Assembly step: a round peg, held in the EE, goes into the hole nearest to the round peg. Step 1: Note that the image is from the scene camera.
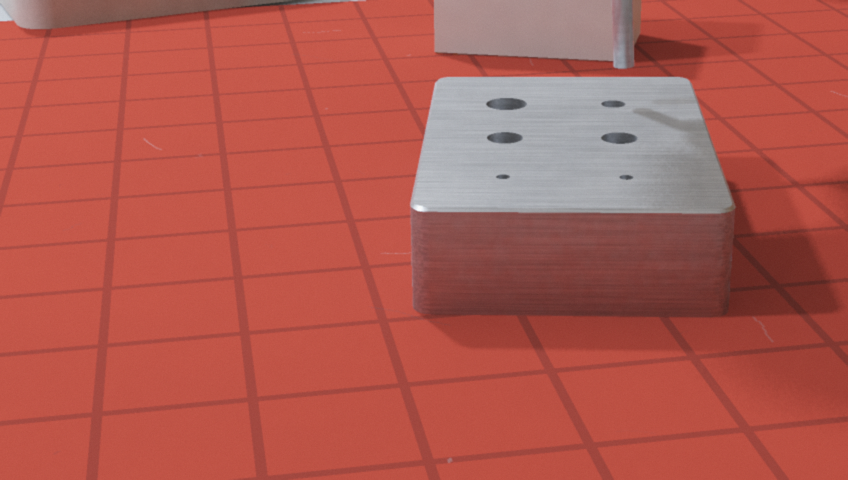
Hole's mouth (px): [613, 104]
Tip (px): [623, 65]
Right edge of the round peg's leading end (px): [634, 65]
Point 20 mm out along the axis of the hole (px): [615, 27]
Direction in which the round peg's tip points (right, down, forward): [0.08, 0.93, 0.36]
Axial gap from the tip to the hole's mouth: 10.1 mm
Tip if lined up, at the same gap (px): [614, 65]
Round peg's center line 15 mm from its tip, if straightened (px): [625, 7]
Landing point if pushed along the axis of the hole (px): [622, 104]
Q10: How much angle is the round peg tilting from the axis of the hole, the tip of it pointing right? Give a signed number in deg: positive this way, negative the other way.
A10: 3
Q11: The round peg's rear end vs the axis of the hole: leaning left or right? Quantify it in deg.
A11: Left, 3°
